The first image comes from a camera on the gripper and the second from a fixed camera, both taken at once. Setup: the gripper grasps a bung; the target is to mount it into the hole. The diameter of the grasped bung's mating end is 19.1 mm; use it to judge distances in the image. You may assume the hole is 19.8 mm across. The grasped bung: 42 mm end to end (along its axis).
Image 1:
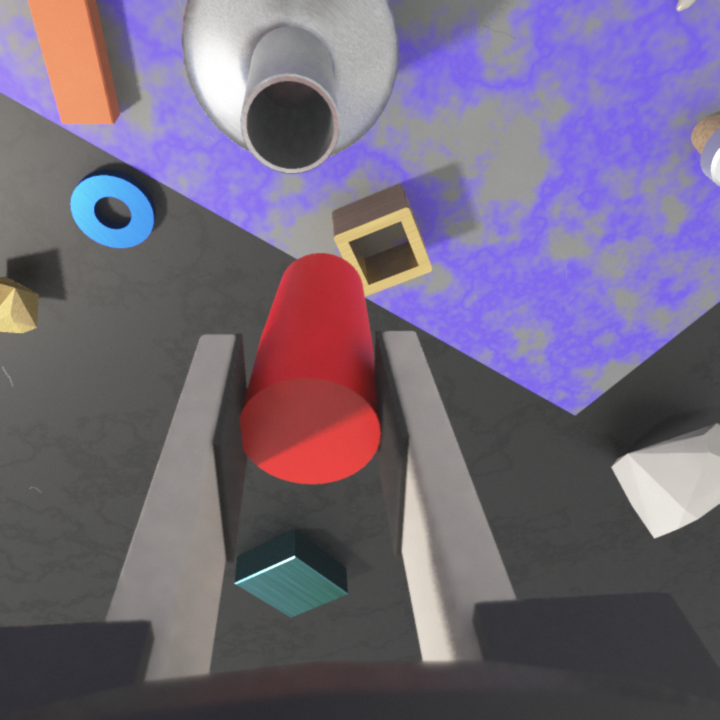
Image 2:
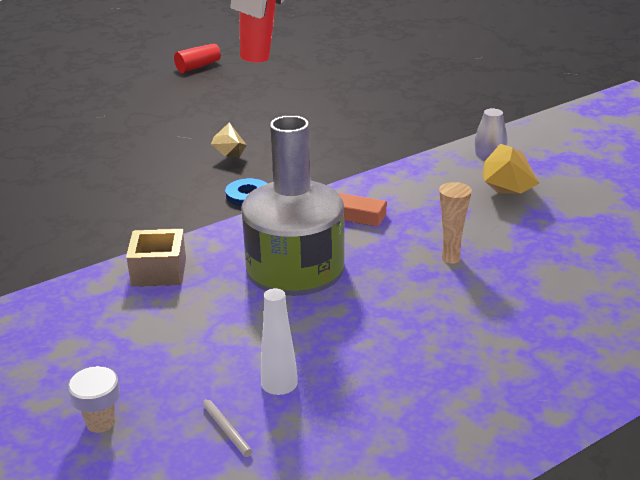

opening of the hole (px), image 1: (290, 127)
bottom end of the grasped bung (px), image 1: (321, 290)
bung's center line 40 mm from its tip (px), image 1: (309, 427)
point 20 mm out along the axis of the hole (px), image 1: (289, 162)
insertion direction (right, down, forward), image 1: [-0.07, -0.65, 0.75]
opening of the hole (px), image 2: (289, 123)
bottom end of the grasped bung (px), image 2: (254, 57)
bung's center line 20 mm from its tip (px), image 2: (256, 22)
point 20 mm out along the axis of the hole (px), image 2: (288, 91)
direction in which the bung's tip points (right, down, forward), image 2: [-0.08, 0.87, 0.49]
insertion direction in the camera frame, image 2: [0.02, 0.85, 0.53]
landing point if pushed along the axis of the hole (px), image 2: (258, 123)
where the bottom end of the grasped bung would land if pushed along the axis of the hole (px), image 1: (317, 197)
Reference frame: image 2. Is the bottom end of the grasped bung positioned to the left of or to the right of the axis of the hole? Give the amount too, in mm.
left, 18.1 mm
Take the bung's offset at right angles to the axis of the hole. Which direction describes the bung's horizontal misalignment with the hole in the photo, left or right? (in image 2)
Left
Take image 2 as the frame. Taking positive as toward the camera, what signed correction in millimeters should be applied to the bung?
+2.1 mm
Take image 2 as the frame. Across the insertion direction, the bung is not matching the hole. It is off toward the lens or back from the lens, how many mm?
Back from the lens, 2.1 mm.
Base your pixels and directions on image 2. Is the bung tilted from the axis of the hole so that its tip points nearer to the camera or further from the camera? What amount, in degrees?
nearer, 2 degrees
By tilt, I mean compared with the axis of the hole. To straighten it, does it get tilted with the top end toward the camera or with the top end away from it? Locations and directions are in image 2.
Top toward
